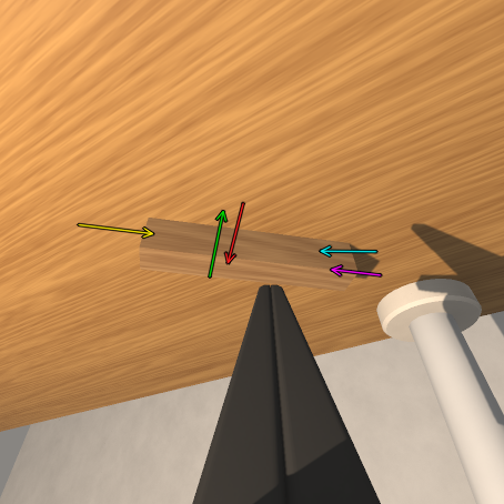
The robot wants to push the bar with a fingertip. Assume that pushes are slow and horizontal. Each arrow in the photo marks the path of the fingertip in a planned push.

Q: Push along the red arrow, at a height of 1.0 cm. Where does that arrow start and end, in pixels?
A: From (243, 203) to (228, 262)

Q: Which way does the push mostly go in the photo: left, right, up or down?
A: down

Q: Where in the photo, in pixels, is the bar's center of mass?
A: (249, 255)

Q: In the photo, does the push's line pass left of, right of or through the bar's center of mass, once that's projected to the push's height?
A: Left of it

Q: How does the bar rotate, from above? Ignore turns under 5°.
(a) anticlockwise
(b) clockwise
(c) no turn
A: a
